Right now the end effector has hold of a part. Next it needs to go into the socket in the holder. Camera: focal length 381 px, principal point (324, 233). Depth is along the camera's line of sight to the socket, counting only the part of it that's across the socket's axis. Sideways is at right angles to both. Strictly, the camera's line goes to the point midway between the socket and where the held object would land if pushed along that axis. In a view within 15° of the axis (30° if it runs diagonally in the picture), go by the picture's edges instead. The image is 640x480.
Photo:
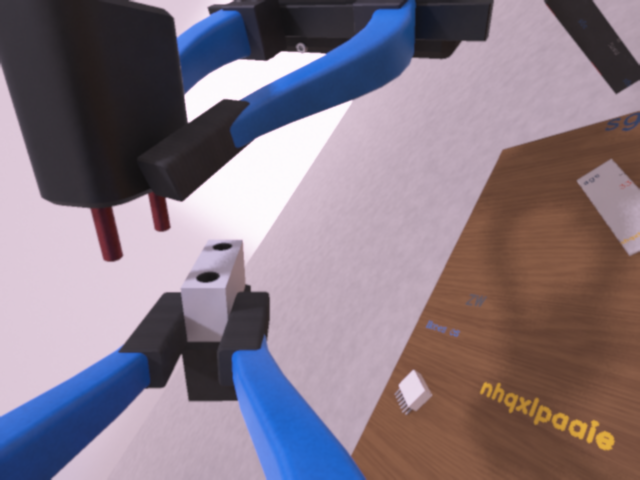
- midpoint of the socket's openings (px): (215, 260)
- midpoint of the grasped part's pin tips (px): (140, 243)
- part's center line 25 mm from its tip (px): (120, 147)
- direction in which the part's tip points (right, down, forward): [0.00, 0.92, 0.39]
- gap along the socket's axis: 7.9 mm
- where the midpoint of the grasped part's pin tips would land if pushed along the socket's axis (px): (145, 269)
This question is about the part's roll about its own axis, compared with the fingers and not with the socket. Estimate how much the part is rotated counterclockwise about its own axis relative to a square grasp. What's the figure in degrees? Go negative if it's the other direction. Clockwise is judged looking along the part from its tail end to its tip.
+15
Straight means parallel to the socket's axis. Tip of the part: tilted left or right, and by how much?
Right by 2°
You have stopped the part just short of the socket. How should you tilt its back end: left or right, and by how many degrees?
Right, 2°
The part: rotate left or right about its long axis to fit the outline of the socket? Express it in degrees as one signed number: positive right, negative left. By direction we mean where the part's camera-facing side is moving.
+17
